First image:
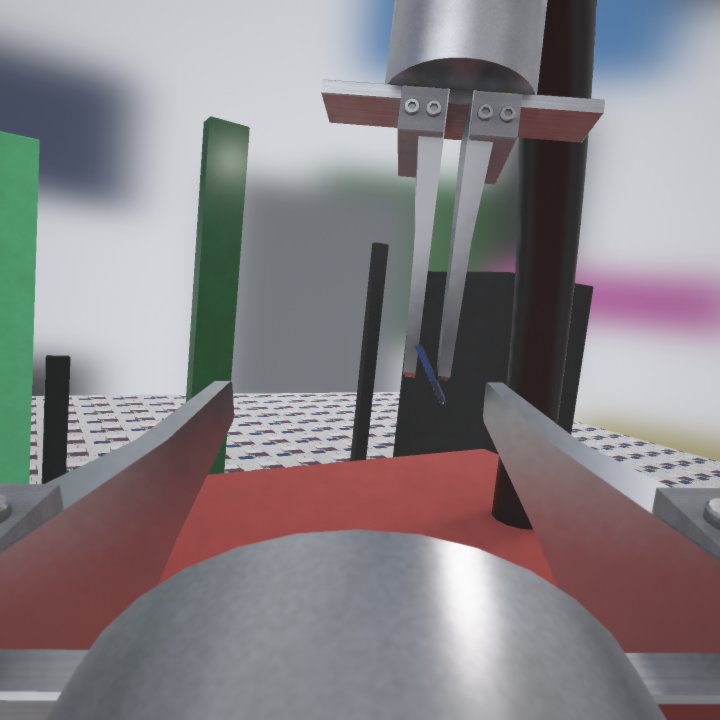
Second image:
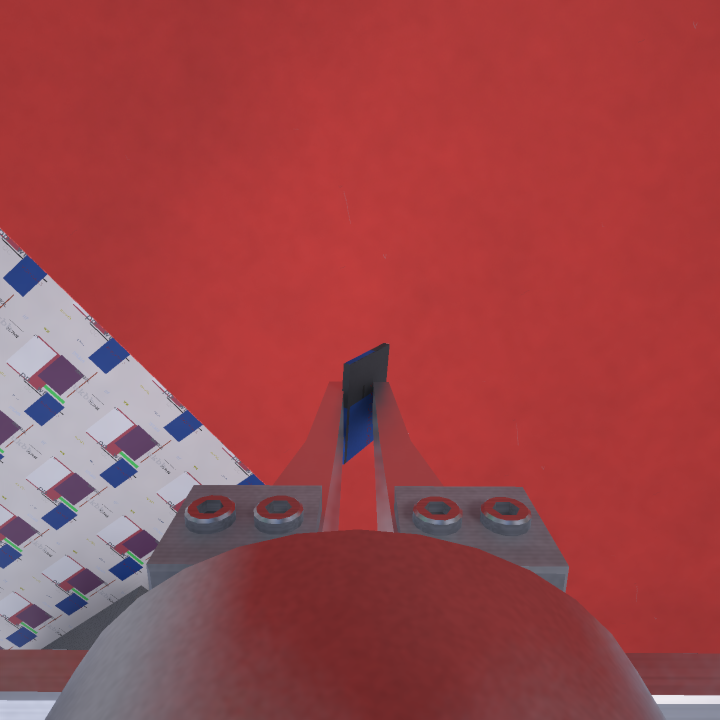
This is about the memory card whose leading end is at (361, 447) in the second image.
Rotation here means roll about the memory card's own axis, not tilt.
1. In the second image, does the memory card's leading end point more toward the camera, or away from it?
away
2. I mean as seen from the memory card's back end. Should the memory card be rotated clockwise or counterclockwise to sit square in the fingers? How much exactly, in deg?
counterclockwise, 30°
